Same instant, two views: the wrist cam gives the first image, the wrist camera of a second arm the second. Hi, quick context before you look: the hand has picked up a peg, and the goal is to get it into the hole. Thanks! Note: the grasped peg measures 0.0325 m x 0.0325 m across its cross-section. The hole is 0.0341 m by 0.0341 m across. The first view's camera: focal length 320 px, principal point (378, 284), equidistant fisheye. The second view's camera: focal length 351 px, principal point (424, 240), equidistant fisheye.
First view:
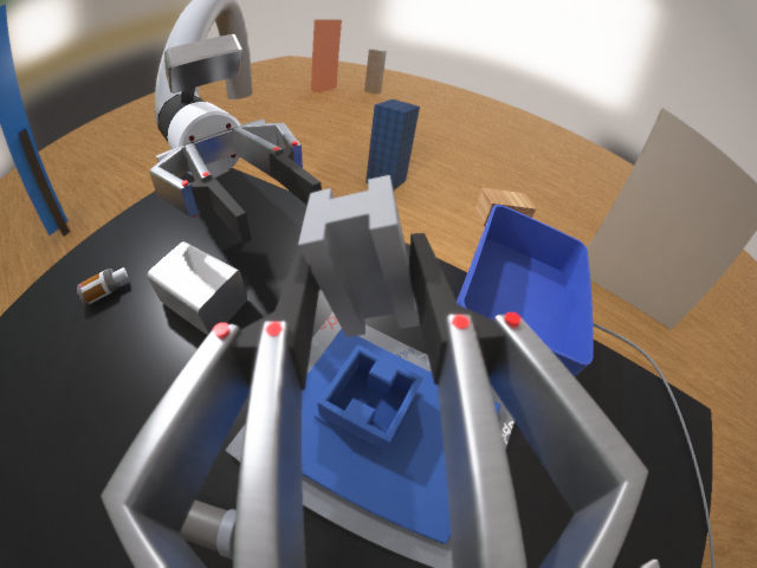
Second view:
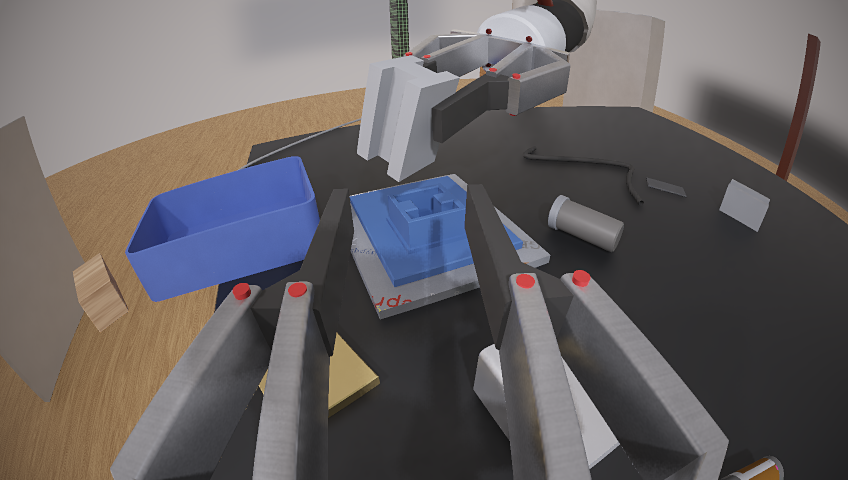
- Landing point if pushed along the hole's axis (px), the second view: (400, 217)
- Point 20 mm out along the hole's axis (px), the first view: (376, 374)
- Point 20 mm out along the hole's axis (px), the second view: (425, 174)
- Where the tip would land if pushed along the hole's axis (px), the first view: (372, 347)
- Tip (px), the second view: (396, 157)

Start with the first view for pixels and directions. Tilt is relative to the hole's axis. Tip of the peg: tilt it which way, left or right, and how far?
19° to the left
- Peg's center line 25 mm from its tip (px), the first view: (367, 265)
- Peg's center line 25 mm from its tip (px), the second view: (404, 120)

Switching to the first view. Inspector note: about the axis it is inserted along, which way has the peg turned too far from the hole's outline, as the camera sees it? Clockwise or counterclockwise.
counterclockwise

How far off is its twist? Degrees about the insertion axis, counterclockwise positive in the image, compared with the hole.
+30

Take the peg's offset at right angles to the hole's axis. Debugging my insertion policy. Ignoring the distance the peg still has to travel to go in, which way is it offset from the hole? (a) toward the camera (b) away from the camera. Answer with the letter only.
b

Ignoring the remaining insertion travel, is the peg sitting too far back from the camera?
Yes.
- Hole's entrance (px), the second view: (426, 200)
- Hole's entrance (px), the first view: (372, 390)
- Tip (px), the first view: (380, 303)
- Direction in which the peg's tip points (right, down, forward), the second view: [-0.22, 0.65, 0.72]
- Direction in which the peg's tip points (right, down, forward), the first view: [0.22, 0.66, 0.72]

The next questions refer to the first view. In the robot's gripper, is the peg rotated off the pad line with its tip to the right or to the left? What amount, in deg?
13° right

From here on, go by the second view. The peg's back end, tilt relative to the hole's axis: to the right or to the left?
Right
